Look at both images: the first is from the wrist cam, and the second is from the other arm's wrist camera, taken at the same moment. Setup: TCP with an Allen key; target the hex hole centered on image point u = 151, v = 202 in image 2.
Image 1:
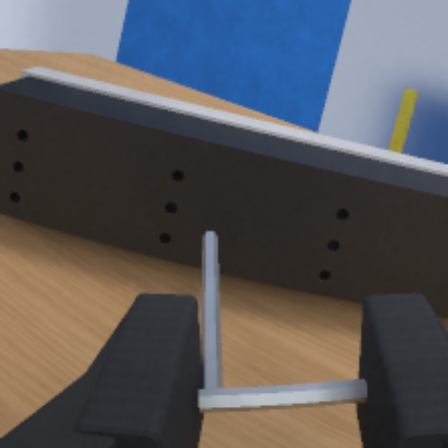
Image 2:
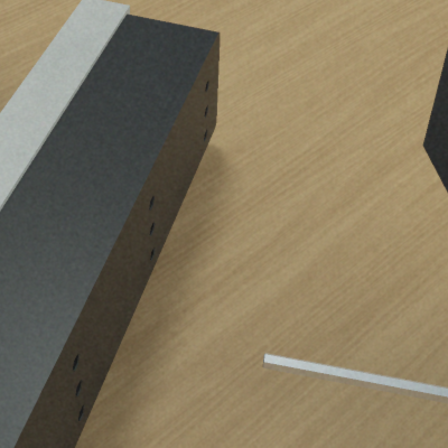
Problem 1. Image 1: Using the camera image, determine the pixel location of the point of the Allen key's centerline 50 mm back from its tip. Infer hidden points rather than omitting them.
(210, 346)

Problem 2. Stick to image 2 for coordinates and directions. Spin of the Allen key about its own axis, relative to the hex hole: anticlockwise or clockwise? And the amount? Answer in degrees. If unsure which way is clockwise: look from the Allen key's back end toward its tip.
Hard to tell from this view: probably between 5° clockwise and 28° anticlockwise. I'd look again from closer, or from another side.

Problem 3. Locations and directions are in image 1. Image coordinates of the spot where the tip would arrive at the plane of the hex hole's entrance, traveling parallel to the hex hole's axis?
(224, 188)

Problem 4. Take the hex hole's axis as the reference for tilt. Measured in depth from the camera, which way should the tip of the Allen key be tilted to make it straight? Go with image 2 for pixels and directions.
Away from the camera

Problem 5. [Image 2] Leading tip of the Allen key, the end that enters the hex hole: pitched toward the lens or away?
Toward the lens

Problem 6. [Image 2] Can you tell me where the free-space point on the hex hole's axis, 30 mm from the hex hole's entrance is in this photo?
(258, 230)

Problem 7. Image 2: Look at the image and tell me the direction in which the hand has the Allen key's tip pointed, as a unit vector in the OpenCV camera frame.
[-0.97, -0.12, 0.21]

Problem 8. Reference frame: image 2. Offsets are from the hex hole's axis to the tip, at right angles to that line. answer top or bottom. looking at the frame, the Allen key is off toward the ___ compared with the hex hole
bottom

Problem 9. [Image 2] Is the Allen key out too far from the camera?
No

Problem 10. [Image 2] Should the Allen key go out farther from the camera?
Yes

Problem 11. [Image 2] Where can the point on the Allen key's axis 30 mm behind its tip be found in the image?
(396, 385)

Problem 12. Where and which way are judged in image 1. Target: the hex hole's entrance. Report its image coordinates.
(342, 215)

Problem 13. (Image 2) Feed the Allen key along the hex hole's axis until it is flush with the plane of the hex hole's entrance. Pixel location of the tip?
(100, 311)

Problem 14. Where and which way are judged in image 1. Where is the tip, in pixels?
(210, 237)

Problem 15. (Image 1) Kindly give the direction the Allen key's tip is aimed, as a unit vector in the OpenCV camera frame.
[-0.11, -0.18, 0.98]

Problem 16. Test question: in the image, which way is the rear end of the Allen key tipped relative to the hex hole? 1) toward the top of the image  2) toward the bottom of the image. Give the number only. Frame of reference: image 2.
1

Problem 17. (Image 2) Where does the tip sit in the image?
(263, 360)

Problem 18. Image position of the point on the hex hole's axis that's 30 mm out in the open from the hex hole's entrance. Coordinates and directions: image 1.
(353, 252)
